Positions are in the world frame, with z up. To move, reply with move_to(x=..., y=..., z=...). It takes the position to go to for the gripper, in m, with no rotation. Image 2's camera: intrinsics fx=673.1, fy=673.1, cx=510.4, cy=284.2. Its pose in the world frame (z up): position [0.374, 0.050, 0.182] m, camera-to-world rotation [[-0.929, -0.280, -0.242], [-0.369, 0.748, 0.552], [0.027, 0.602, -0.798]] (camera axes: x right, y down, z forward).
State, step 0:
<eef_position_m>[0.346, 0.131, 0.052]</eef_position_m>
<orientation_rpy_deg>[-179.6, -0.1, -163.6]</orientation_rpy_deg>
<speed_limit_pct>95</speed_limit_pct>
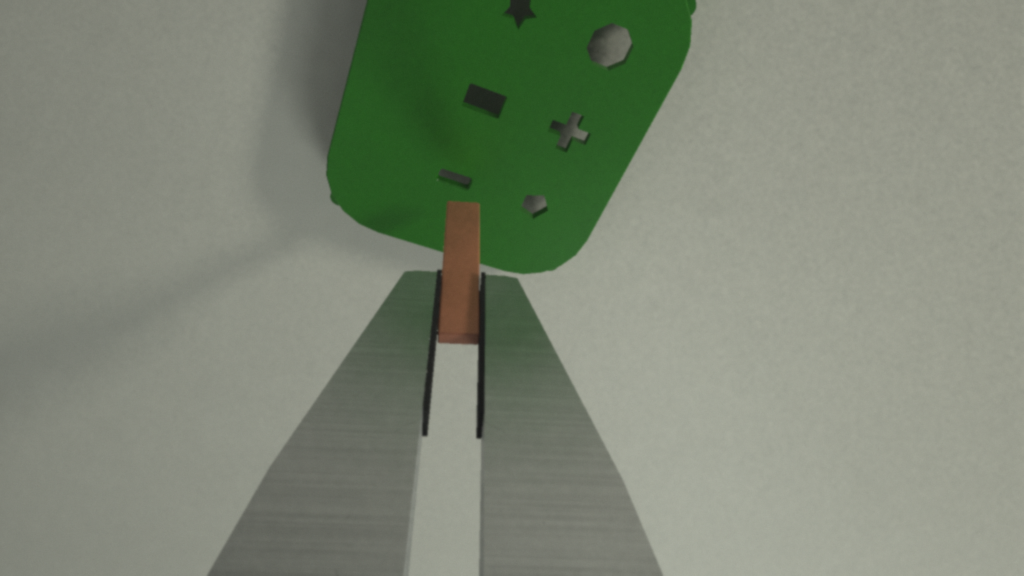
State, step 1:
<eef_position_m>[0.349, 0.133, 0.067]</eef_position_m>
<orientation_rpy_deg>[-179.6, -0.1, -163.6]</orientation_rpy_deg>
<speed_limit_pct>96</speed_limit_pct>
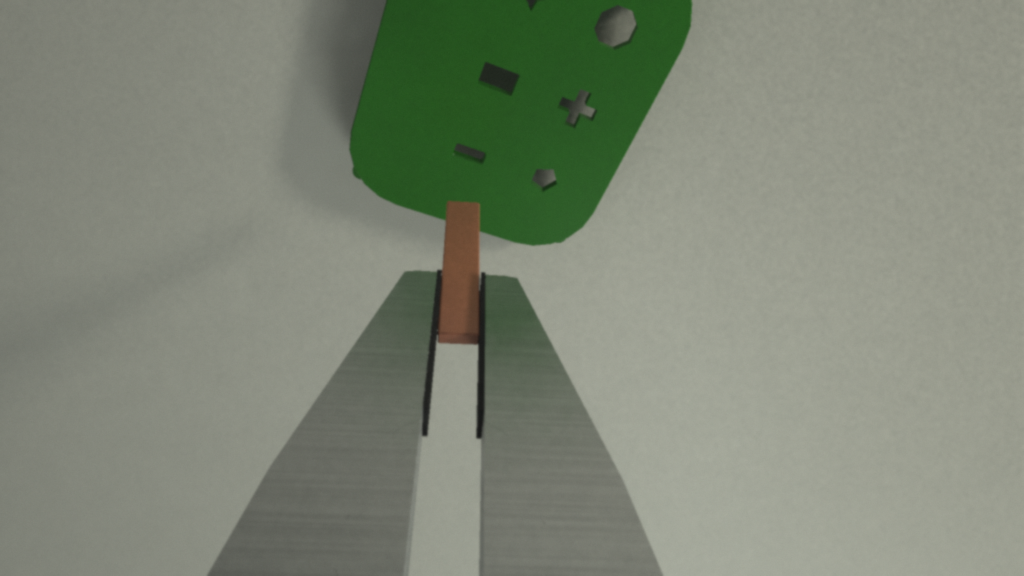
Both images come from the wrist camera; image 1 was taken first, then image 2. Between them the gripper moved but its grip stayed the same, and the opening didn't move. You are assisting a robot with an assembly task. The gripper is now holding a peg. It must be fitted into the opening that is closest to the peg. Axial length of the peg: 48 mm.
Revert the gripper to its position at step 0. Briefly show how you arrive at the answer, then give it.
Now at [0.349, 0.133, 0.067]
Move by [-0.003, -0.002, -0.015]
x: 0.349 - 0.003 = 0.346
y: 0.133 - 0.002 = 0.131
z: 0.067 - 0.015 = 0.052
=> move_to(x=0.346, y=0.131, z=0.052)
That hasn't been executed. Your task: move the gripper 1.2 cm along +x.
move_to(x=0.361, y=0.133, z=0.067)
